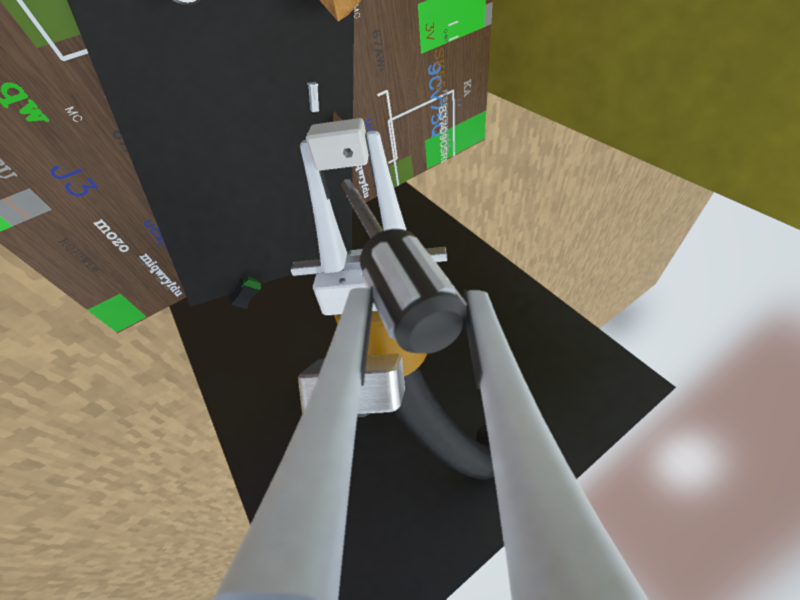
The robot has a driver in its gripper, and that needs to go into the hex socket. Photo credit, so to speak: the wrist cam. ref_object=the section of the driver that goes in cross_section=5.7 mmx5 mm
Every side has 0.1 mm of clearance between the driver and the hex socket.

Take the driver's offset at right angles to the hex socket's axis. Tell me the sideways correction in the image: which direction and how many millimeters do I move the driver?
Left, 2.8 mm
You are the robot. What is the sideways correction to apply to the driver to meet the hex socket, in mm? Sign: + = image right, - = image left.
-2.8 mm
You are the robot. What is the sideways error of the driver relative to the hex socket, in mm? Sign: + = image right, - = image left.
+2.8 mm
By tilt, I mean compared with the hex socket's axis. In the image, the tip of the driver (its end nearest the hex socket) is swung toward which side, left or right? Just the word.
left
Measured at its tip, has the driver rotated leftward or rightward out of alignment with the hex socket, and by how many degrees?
Leftward, 19°
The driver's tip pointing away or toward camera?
away
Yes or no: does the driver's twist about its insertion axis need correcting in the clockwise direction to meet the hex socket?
No
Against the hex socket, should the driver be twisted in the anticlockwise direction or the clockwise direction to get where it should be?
anticlockwise
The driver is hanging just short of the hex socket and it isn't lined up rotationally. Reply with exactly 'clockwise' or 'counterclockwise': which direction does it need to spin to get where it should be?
counterclockwise
